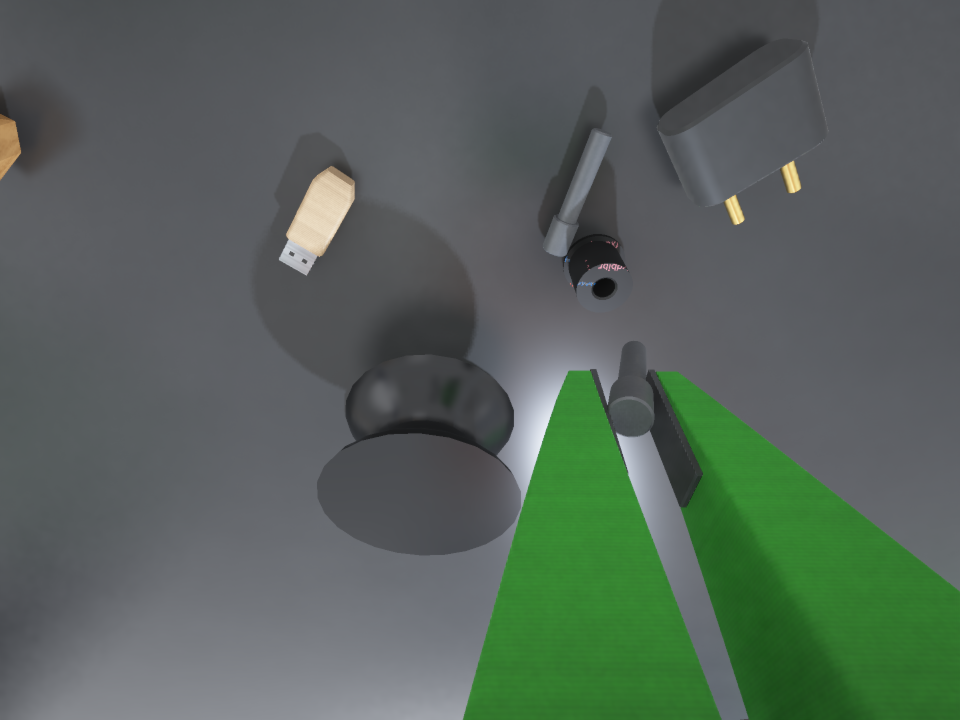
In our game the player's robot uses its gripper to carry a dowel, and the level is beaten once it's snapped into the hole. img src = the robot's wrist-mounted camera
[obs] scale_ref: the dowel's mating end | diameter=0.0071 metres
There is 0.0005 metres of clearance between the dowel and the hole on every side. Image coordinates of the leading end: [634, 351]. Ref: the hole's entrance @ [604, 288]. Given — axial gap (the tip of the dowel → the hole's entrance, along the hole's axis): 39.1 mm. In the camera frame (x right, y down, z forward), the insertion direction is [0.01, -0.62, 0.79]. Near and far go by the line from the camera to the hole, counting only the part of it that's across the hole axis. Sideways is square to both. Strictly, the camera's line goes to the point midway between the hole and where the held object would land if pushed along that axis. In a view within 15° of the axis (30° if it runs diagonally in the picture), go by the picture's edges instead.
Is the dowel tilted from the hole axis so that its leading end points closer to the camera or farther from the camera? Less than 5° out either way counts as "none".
farther
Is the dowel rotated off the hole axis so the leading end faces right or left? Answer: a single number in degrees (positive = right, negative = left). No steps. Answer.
8
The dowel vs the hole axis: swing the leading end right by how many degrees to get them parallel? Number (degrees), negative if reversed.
-8
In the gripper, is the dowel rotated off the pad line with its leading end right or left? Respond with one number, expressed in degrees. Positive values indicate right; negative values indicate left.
19
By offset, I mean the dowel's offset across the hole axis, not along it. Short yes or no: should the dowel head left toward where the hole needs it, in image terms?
Yes
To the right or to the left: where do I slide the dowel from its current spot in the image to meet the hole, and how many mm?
To the left, 0.8 mm
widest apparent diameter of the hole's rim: 23 px
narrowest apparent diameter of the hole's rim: 18 px
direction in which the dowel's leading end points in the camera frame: [0.32, -0.35, 0.88]
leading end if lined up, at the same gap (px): [631, 352]
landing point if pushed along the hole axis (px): [606, 288]
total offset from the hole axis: 0.8 mm
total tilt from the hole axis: 25°
